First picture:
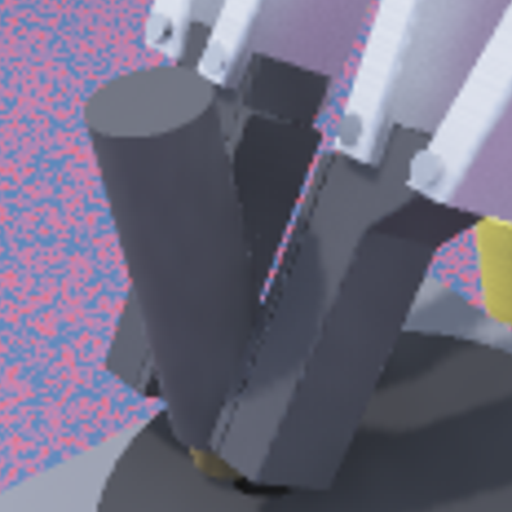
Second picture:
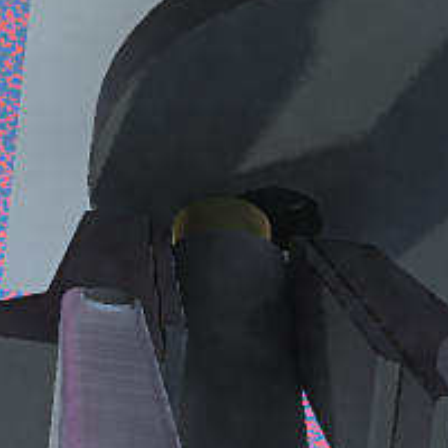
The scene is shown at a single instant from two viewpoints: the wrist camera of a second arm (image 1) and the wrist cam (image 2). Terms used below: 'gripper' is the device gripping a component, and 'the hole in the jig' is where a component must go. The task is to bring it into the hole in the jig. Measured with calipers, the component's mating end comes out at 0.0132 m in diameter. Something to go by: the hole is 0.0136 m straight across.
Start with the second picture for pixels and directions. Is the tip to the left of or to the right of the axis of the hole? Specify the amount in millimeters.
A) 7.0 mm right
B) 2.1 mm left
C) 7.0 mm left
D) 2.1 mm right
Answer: C

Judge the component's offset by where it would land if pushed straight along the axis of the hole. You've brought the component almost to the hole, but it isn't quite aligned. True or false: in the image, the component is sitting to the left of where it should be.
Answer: True

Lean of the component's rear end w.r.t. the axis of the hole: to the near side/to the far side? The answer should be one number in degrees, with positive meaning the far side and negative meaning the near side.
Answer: 2

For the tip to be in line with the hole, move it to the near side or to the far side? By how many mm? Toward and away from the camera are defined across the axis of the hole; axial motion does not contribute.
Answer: 0.4 mm to the near side

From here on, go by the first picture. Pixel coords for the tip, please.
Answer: [237, 449]

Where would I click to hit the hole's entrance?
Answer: [274, 466]

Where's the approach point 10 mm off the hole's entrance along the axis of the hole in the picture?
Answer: [262, 412]

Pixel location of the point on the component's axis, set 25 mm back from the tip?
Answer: [203, 316]

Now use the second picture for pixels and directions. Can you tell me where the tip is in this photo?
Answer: [220, 225]

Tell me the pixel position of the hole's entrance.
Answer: [272, 220]

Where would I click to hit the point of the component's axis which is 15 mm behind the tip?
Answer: [226, 321]

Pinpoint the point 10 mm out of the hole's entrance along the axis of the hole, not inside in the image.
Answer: [277, 281]

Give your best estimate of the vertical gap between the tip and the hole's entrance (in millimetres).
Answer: 0.5

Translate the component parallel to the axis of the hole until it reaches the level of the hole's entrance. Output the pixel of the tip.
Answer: [220, 223]

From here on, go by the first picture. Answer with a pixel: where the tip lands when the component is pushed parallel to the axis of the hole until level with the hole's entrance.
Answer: [237, 451]
